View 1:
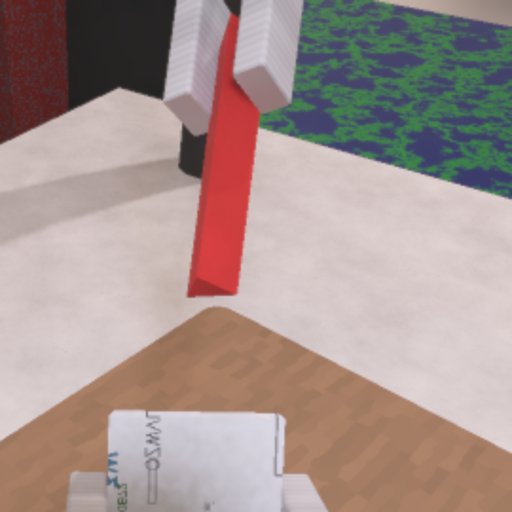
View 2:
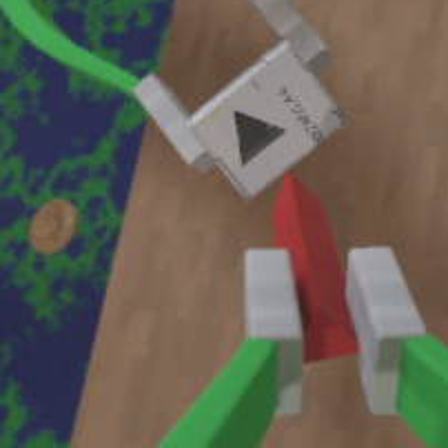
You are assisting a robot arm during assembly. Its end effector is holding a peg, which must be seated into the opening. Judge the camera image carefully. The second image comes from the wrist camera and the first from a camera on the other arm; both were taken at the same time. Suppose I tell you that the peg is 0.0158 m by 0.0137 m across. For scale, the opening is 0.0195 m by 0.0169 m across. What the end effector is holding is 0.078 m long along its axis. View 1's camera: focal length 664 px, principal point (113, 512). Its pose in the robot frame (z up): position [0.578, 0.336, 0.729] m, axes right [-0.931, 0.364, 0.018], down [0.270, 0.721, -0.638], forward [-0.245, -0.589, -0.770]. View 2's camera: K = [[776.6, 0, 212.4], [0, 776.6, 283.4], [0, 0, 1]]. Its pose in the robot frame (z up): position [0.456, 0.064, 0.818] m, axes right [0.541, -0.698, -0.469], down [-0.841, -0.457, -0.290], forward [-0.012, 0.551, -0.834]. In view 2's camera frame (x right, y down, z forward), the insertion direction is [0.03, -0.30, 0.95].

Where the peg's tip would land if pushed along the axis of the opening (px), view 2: (286, 176)
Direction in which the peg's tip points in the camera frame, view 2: [0.01, -0.49, 0.87]
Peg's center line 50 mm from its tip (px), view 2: (311, 277)
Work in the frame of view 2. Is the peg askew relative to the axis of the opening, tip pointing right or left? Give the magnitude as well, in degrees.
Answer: Left, 1°
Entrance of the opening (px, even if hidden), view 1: (210, 414)
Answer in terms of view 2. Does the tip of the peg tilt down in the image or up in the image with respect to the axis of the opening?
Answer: Up
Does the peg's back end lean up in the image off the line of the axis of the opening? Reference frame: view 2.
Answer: No
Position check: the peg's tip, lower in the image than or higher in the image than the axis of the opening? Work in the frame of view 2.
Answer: Lower
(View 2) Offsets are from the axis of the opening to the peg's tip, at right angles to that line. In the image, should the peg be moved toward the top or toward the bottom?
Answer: Top
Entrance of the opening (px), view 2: (254, 135)
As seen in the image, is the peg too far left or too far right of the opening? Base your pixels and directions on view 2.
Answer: Too far right
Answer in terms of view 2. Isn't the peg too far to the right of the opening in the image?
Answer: Yes
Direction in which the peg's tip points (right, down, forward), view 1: [-0.13, 0.99, -0.05]
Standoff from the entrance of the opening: 36.4 mm
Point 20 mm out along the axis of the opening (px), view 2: (255, 143)
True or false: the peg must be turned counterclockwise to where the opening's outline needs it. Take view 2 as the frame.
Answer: True
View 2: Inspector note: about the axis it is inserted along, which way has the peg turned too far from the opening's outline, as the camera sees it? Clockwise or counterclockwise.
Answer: clockwise
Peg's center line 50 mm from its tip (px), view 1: (227, 125)
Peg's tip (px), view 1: (206, 290)
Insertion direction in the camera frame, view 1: [-0.02, 0.99, 0.11]
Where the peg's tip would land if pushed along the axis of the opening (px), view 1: (202, 416)
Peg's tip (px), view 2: (294, 196)
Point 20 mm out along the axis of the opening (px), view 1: (213, 339)
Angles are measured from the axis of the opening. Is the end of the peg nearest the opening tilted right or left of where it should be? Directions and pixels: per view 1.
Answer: left
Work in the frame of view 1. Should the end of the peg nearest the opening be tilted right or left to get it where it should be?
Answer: right
